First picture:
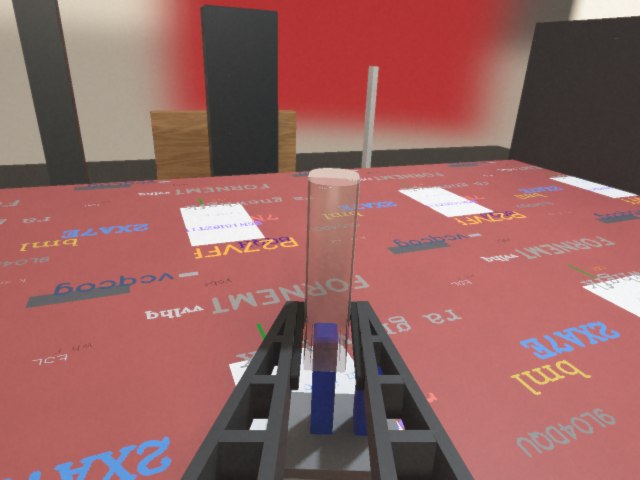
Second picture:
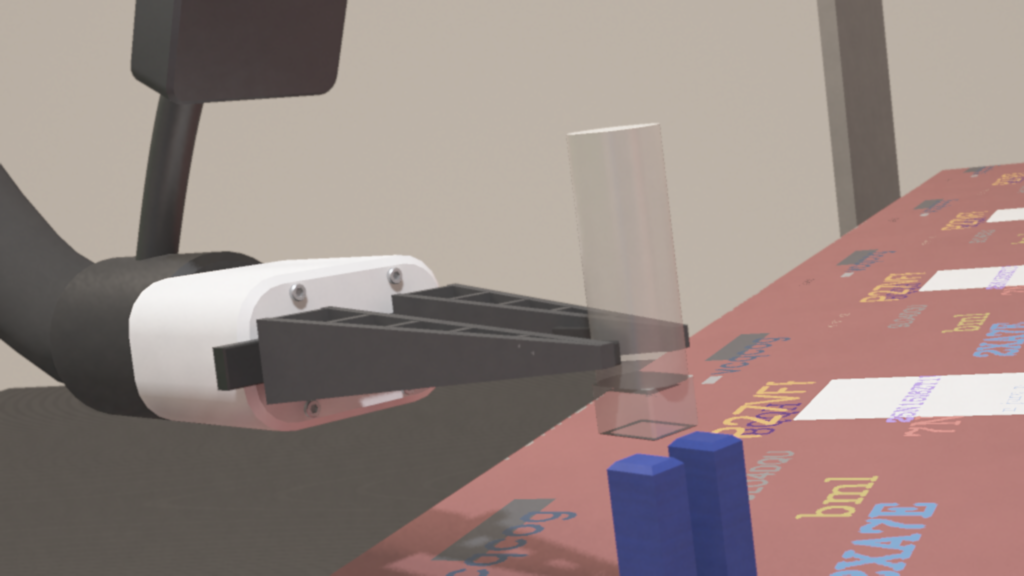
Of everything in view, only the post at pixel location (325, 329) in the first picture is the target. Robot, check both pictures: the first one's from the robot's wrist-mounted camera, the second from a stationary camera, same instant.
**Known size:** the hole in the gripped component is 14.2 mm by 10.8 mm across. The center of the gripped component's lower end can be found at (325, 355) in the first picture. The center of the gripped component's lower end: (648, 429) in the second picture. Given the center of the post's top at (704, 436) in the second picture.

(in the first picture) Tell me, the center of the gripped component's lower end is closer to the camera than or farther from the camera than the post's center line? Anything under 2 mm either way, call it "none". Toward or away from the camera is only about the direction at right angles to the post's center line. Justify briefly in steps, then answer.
The first picture: lower end at (325, 355), post at (325, 329)
The second picture: lower end at (648, 429), post at (704, 436)
Let g be the gap along the axis, d the offset away from the first picture's camera, and s the offset to the right in the first picture
s ≈ 0.2 mm
In the first picture it looks -9.5 mm out along the axis: 0.82 g + 0.57 d = -9.5
In the second picture it looks 2.9 mm out along the axis: 0.97 g - 0.16 d - 0.17 s = 2.9
Solving: g = 0.2 mm, d = -17.0 mm
Answer: Closer
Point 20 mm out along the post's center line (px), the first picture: (328, 288)
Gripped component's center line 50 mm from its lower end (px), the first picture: (331, 234)
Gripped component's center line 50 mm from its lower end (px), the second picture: (622, 216)
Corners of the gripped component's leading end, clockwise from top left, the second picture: (596, 434), (641, 418), (700, 425), (654, 441)
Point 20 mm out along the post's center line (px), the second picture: (694, 349)
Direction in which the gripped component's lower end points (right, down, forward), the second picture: [0.13, 0.98, 0.13]
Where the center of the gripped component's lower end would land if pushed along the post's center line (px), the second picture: (648, 430)
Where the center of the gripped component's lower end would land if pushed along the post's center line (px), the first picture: (325, 355)
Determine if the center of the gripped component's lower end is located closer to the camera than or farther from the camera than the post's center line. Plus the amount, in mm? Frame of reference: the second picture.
Farther, 11.7 mm
